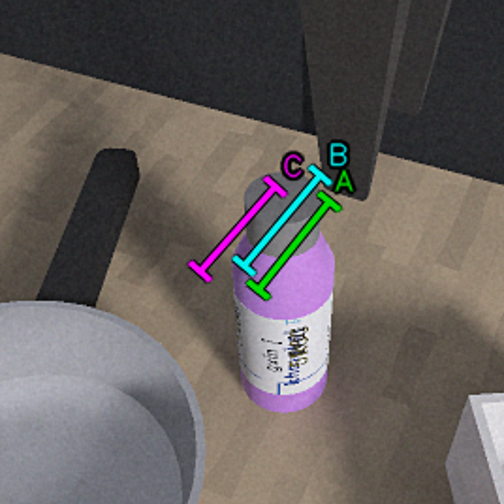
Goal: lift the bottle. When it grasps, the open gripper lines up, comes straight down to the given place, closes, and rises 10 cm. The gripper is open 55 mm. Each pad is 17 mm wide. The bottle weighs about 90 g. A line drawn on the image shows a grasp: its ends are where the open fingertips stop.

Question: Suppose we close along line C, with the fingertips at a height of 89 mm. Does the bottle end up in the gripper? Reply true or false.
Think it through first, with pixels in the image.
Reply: Open fingertips: [200, 271] and [275, 186]
Way in: clear.
The fingers overlap it by 24 mm from their tips.
They meet a corner or a slope.
That's too steep for friction to hold.
Answer: false
